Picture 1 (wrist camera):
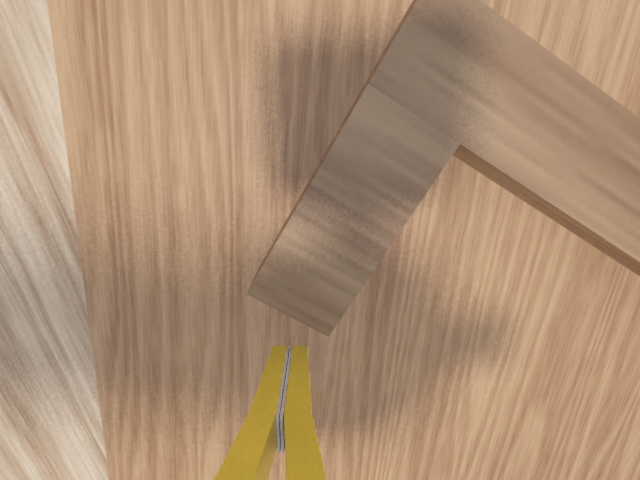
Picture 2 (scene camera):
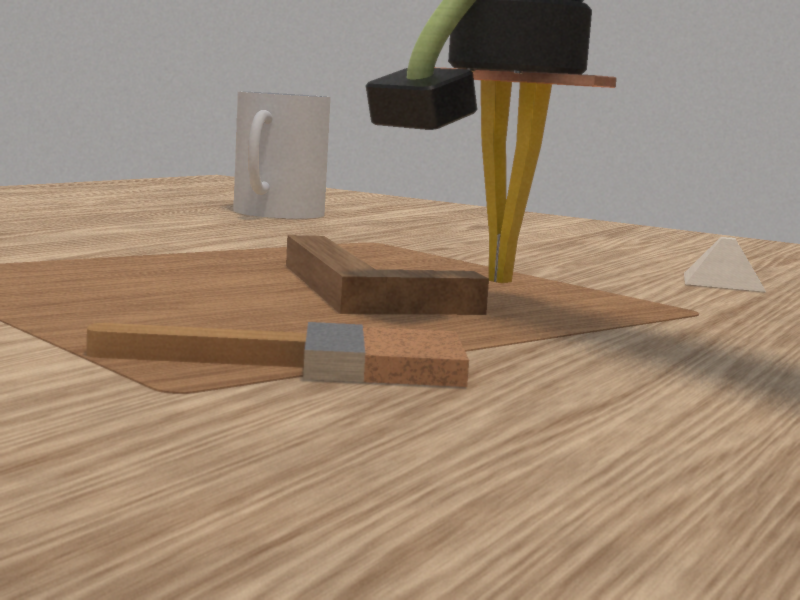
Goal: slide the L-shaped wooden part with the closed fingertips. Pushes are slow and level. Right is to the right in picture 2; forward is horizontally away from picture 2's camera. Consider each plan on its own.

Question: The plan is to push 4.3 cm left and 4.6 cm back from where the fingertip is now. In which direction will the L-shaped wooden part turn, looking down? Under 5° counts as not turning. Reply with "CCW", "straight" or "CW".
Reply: CW

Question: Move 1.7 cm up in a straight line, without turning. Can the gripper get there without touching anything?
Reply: Yes.

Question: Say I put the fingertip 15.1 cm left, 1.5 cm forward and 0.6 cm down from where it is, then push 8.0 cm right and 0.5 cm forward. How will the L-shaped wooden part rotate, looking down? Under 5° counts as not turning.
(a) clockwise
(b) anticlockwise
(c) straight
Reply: c

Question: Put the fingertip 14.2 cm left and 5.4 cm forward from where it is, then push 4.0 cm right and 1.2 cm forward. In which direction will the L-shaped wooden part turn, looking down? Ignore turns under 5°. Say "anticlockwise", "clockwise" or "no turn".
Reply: clockwise

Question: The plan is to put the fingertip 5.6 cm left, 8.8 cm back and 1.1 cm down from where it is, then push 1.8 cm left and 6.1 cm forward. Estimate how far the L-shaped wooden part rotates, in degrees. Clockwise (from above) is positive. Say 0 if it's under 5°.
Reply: 0

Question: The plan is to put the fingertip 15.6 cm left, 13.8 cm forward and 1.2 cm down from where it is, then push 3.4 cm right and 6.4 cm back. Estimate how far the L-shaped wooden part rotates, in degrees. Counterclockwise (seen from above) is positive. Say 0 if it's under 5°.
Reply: 0

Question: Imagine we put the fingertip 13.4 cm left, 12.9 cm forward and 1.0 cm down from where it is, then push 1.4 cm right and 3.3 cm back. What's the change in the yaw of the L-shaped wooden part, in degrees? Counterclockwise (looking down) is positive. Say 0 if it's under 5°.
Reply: 0
